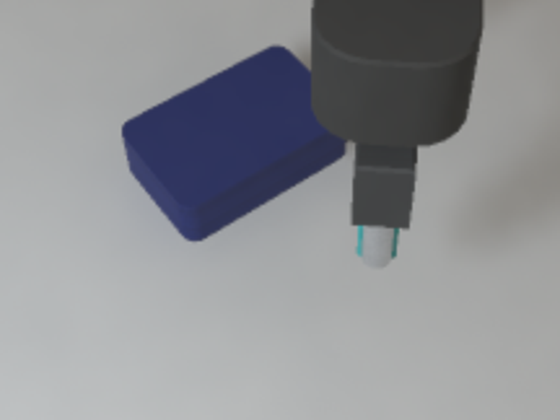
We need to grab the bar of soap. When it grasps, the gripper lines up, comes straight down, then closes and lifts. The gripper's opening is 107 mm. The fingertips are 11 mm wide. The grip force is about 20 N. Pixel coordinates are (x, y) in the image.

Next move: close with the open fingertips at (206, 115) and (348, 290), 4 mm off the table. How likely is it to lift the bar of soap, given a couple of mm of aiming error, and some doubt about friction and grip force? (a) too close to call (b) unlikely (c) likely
a
